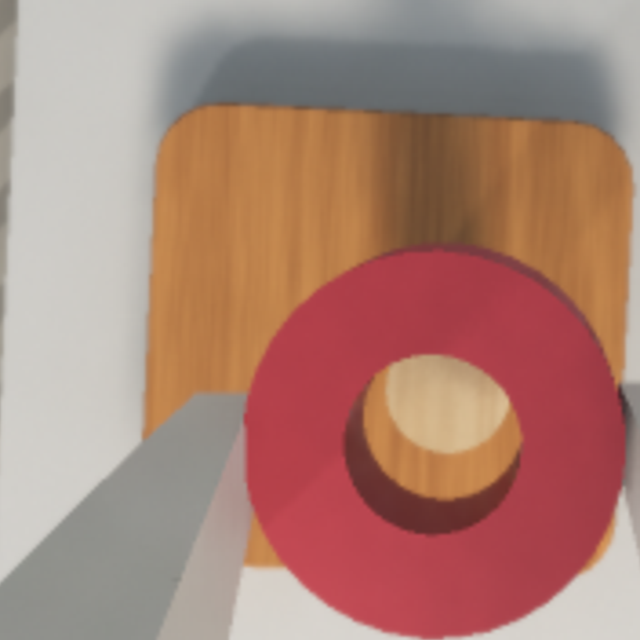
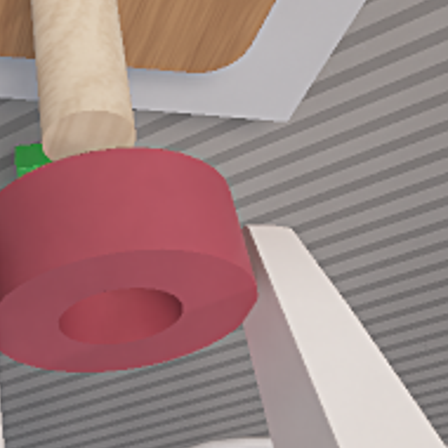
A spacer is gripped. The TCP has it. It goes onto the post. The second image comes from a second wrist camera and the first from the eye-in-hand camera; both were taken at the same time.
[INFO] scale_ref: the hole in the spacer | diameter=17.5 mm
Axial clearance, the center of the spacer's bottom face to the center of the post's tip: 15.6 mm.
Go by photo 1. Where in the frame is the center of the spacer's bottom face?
(443, 417)

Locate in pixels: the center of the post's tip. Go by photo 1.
(448, 390)

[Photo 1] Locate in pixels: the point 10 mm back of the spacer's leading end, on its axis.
(437, 433)

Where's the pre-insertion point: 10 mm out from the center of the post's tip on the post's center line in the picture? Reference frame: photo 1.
(449, 407)

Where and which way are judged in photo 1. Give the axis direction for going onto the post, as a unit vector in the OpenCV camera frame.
[-0.01, -0.02, 1.00]

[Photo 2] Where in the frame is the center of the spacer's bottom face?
(101, 220)

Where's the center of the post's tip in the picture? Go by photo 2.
(88, 140)

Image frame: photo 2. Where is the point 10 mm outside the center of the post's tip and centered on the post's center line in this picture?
(94, 191)

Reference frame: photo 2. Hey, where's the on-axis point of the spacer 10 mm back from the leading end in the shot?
(112, 278)

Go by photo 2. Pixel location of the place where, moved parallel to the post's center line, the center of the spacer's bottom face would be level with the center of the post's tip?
(92, 140)

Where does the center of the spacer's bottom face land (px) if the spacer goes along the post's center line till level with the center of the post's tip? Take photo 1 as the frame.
(443, 390)

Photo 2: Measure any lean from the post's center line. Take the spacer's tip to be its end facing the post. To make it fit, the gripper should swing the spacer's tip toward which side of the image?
Right

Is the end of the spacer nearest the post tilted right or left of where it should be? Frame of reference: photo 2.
left

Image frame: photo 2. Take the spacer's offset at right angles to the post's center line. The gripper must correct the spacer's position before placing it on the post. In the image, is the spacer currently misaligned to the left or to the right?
To the right

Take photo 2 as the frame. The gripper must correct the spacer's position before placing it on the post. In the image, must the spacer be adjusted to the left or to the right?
To the left

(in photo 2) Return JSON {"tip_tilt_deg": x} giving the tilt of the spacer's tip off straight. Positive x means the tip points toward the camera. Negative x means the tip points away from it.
{"tip_tilt_deg": 3}

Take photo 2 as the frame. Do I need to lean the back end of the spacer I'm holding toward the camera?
Yes.
